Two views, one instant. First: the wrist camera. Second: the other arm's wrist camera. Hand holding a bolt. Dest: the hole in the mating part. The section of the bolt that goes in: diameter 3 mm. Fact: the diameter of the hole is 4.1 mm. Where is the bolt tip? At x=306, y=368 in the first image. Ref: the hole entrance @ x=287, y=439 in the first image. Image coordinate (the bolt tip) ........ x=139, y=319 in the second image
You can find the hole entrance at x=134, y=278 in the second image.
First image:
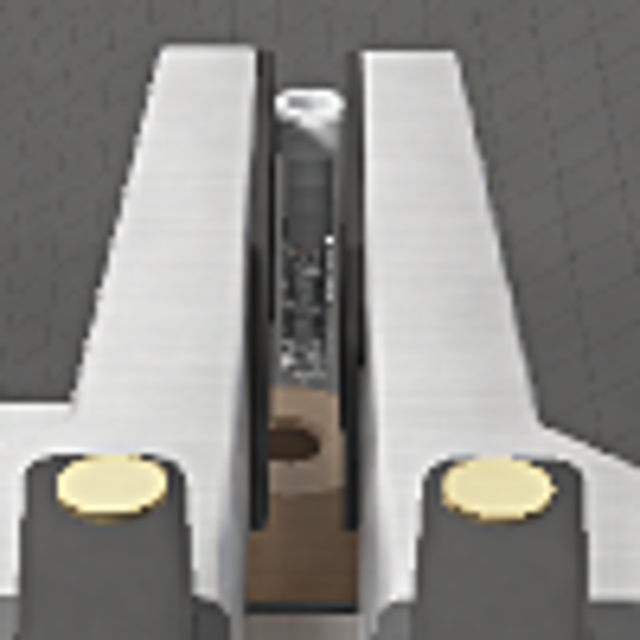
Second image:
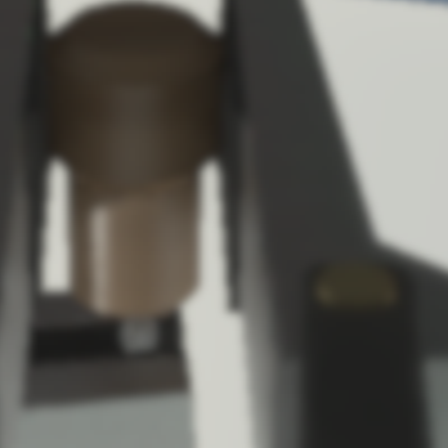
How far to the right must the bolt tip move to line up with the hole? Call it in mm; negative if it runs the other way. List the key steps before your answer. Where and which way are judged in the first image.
Tip at x=306, y=368, hole at x=287, y=439
Gap along the axis ≈ 5.0 mm
Pushed straight in, it lands at x=304, y=435
Its miss has a component of 16.8 px to the right
Scale that way ≈ 16.16 px/mm
Offset = 16.8 / 16.16 = 1.0 mm
So: -1.0

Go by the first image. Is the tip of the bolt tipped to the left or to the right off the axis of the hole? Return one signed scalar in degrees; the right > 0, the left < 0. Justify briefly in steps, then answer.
Tip at x=306, y=368
10 mm back along its center line: x=307, y=222
If it were straight, that would be at x=308, y=226
The difference has a component of 1.3 px to the left
At about 16.84 px/mm, that's 1.3 / 16.84 = 0.1 mm
Its rear end leans asin(0.1 / 10) = 1° that way, so its tip points to the right
So: +1

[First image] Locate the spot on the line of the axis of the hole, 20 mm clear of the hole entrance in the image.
x=292, y=155

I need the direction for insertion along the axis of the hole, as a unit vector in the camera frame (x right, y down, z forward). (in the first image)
[-0.03, 0.87, 0.49]

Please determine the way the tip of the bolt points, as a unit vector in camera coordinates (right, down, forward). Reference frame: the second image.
[-0.06, -0.89, -0.45]

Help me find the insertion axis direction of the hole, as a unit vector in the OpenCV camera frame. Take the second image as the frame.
[0.00, -0.89, -0.45]

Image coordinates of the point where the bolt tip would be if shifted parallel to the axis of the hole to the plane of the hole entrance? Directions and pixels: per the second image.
x=139, y=271
